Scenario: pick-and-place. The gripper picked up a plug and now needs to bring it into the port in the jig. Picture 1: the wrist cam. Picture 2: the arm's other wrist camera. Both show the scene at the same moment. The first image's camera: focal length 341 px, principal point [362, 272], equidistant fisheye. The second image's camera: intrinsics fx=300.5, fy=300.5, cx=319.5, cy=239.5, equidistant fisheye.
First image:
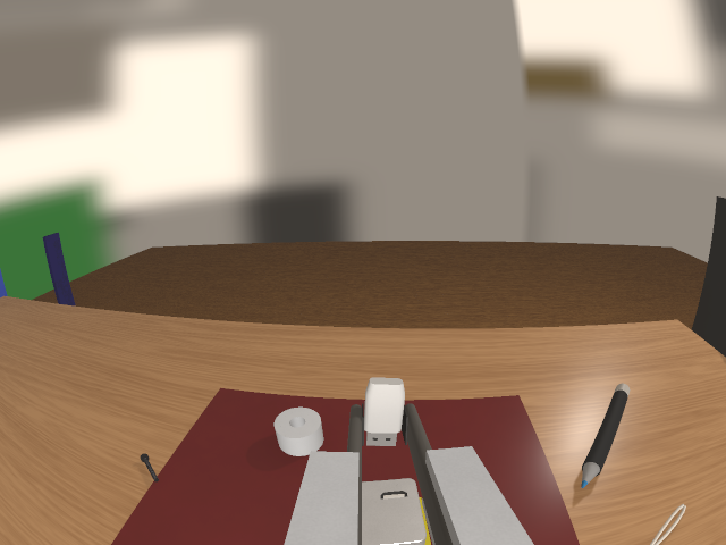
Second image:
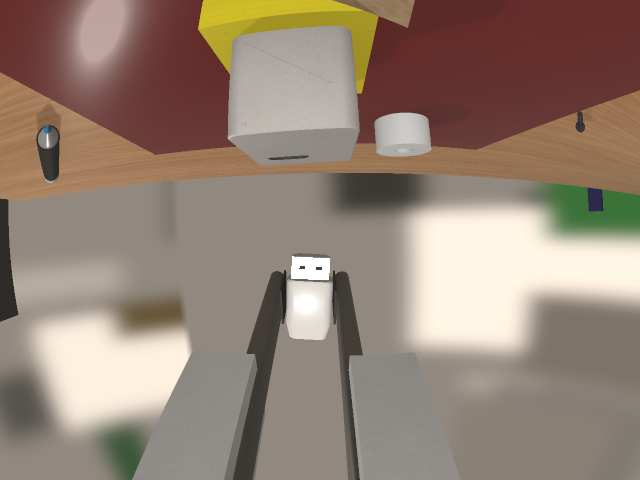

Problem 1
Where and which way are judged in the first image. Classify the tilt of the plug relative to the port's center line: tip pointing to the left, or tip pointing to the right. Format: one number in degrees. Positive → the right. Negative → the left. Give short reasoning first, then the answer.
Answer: Tip at [380, 443]
30 mm back along its center line: [385, 390]
If it were straight, that would be at [379, 396]
The difference has a component of 5.5 px to the right
At about 2.27 px/mm, that's 5.5 / 2.27 = 2.4 mm
Its back end leans asin(2.4 / 30) = 5° that way, so its tip points to the left
Final answer: -5
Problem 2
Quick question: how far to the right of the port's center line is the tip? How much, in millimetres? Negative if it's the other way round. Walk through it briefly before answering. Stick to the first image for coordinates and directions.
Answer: Tip at [380, 443], port at [393, 494]
Gap along the axis ≈ 35.5 mm
Pushed straight in, it lands at [381, 486]
Its miss has a component of 12.6 px to the left
Scale that way ≈ 1.86 px/mm
Offset = 12.6 / 1.86 = 6.8 mm
Final answer: -6.8
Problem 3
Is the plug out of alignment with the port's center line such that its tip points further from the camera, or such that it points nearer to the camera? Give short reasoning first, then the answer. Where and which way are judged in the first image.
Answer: Tip at [380, 443]
30 mm back along its center line: [385, 390]
If it were straight, that would be at [379, 396]
The difference has a component of 7.7 px further from the camera
At about 1.37 px/mm, that's 7.7 / 1.37 = 5.6 mm
Its back end leans asin(5.6 / 30) = 11° that way, so its tip points nearer to the camera
Final answer: nearer
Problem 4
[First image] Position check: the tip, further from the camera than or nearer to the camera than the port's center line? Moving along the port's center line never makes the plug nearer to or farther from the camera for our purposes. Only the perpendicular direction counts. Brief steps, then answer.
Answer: The first image: tip at [380, 443], port at [393, 494]
The second image: tip at [311, 255], port at [288, 157]
Let g be the gap along the axis, d the offset away from the first image's camera, and s the offset to the right in the first image
s ≈ -6.8 mm
In the first image it looks 25.3 mm out along the axis: 0.58 g + 0.82 d + 0.02 s = 25.3
In the second image it looks 35.9 mm out along the axis: 0.97 g + 0.22 d + 0.01 s = 35.9
Solving: g = 35.8 mm, d = 5.7 mm
Final answer: further
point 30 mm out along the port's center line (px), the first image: [394, 460]
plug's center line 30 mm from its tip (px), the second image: [308, 325]
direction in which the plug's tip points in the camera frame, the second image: [0.05, -0.97, -0.23]
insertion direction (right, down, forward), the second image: [-0.04, -1.00, -0.05]
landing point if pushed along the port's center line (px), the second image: [307, 160]
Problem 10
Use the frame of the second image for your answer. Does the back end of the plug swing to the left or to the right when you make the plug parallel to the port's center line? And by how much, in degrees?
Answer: right, 5°
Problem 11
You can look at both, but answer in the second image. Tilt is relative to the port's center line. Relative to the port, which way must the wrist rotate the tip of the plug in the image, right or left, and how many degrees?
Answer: Left, 5 degrees
